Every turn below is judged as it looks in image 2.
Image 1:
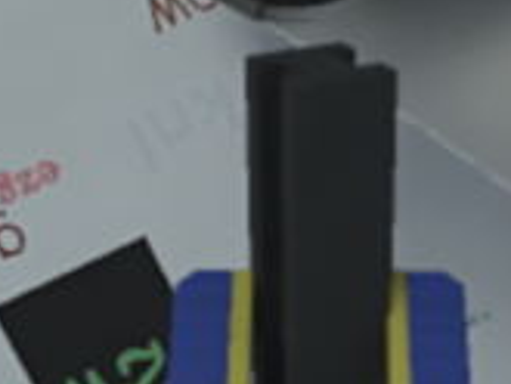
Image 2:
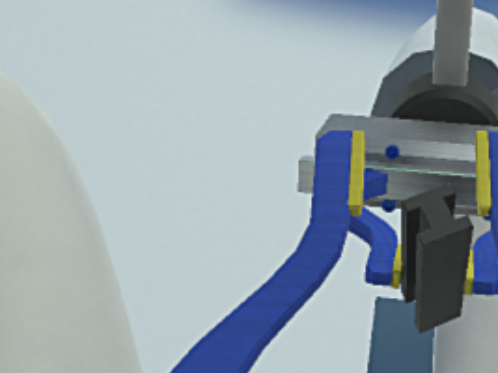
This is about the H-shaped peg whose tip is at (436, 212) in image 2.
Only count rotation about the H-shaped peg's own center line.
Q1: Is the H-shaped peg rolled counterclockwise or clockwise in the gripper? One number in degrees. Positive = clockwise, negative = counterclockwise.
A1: -29
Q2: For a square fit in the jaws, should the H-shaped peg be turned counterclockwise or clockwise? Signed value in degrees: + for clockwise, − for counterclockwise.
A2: 29
